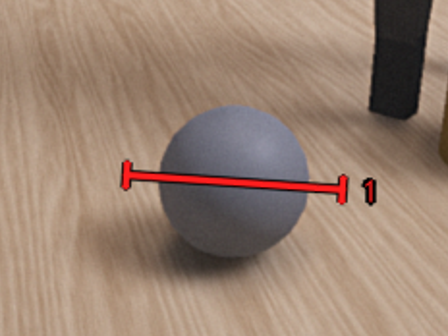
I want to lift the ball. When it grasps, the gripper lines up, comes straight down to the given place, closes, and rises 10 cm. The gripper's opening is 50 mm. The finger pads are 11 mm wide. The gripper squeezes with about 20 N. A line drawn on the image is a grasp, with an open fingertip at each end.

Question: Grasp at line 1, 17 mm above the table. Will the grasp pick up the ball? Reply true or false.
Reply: true
